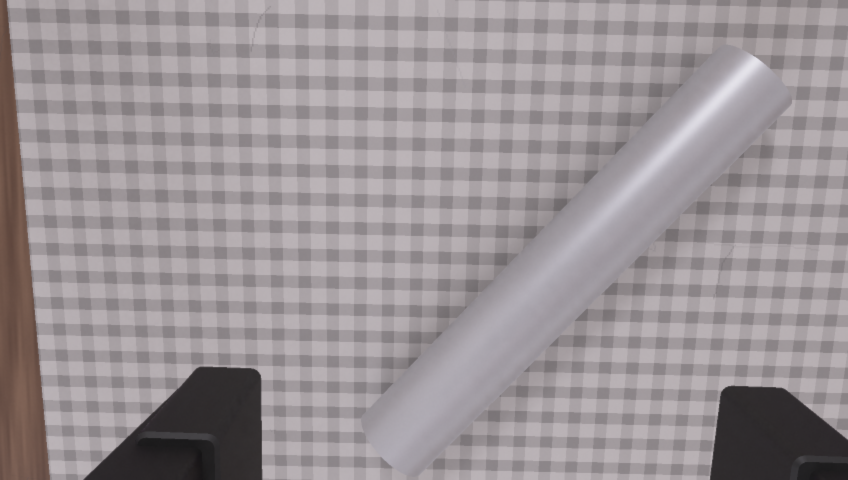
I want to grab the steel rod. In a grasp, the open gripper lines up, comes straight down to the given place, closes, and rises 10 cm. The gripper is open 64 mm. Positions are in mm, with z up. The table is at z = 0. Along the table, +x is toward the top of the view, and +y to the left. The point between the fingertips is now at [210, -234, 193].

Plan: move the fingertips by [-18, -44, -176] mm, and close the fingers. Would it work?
No

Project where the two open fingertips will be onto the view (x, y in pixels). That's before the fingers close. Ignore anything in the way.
[480, 267] and [642, 273]

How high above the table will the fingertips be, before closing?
17 mm
